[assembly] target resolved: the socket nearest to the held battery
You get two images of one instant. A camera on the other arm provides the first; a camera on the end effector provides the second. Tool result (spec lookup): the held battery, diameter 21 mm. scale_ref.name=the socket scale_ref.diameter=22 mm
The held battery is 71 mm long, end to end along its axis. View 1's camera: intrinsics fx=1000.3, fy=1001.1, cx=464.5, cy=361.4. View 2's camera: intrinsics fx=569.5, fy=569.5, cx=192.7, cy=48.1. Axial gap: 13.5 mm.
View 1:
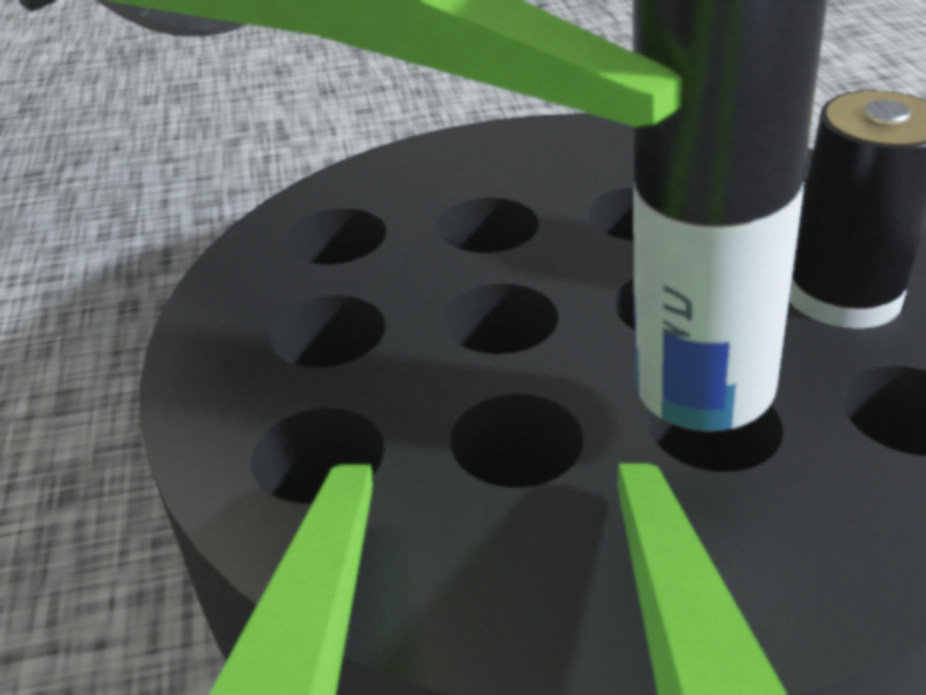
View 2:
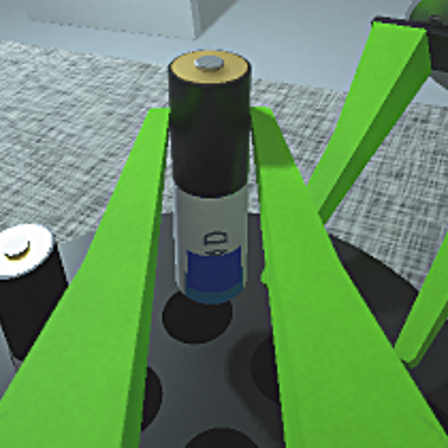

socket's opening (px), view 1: (714,423)
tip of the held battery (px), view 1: (704,380)
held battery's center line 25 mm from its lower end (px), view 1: (712,253)
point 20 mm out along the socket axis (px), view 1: (729,328)
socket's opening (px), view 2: (197,312)
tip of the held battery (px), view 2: (211,276)
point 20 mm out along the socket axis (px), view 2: (189,264)
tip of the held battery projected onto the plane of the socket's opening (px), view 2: (215,309)
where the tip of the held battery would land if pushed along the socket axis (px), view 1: (696,443)

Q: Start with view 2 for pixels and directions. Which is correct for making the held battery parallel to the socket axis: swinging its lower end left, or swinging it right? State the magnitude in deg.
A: 6 degrees right

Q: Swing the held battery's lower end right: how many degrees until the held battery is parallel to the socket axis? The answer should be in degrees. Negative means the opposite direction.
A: 6

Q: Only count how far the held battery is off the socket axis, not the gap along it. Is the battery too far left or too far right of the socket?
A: right

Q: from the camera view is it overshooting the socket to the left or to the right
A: to the right
